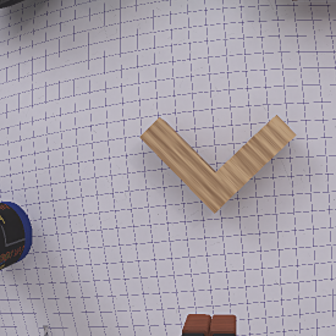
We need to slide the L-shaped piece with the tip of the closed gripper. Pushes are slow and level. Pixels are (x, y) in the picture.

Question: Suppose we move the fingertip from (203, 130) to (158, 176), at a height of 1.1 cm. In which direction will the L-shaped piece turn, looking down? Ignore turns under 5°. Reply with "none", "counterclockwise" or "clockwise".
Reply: counterclockwise
